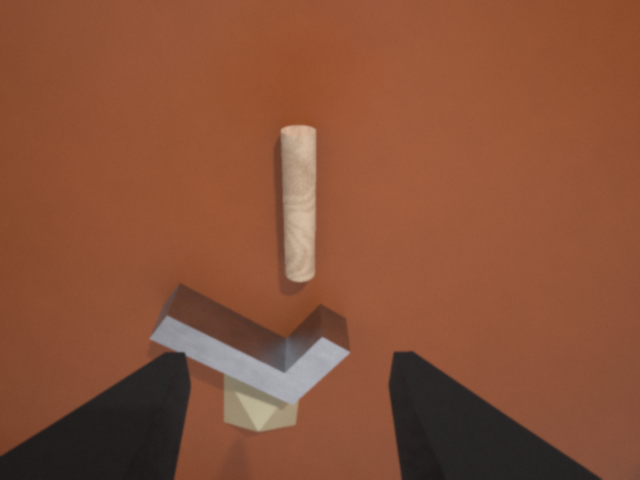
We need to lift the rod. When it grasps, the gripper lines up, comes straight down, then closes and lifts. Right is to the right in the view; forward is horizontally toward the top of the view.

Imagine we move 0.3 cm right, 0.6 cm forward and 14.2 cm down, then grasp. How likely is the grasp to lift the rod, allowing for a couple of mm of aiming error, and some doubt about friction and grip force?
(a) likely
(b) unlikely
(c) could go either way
c
